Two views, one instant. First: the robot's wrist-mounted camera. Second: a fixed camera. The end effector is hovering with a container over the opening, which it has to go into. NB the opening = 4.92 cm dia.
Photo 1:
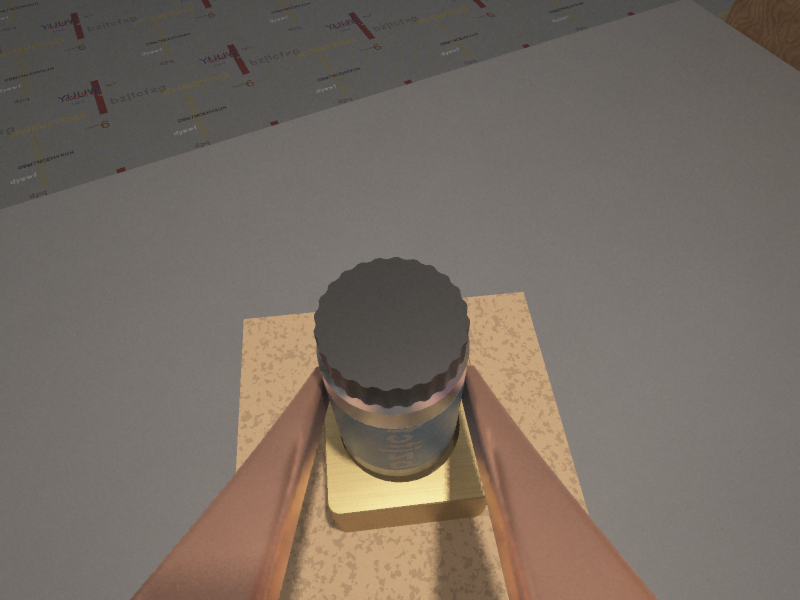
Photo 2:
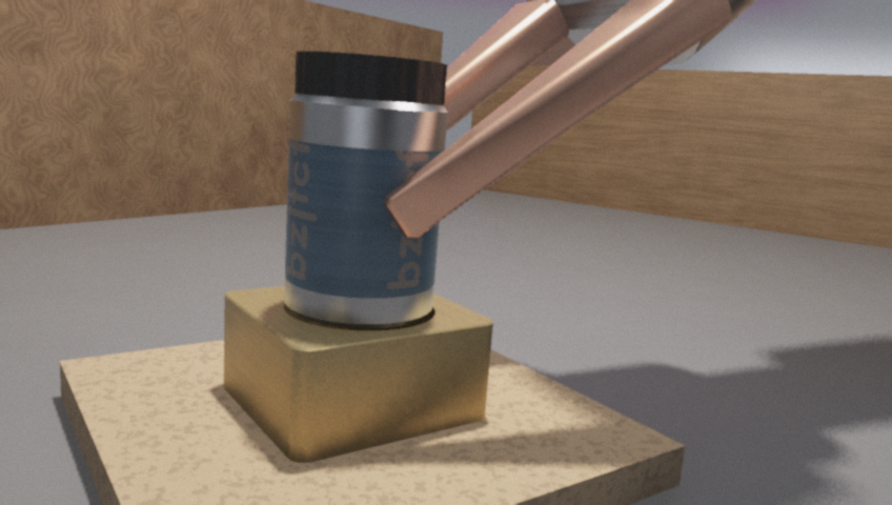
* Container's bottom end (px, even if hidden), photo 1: (397, 418)
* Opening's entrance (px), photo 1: (399, 421)
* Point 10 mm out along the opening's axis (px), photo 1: (399, 412)
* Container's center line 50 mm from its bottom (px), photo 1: (394, 362)
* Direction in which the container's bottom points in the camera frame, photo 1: [0.02, 0.55, 0.83]
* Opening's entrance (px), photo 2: (360, 307)
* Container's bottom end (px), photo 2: (359, 306)
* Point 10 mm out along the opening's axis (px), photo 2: (362, 277)
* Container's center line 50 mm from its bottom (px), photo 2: (367, 152)
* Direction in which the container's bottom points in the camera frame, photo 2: [-0.08, 0.97, 0.21]
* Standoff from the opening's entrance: 1 mm
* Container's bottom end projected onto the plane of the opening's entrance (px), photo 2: (358, 308)
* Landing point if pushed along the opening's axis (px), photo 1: (397, 419)

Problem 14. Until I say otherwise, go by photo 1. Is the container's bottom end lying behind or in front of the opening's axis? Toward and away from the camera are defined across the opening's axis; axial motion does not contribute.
Behind

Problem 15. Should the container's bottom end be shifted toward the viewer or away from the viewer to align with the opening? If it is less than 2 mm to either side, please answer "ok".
ok

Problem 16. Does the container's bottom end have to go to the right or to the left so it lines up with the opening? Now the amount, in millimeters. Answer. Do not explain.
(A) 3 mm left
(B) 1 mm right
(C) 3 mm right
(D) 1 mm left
B

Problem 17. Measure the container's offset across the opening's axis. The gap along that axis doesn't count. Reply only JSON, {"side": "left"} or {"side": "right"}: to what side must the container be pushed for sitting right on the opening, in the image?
{"side": "right"}
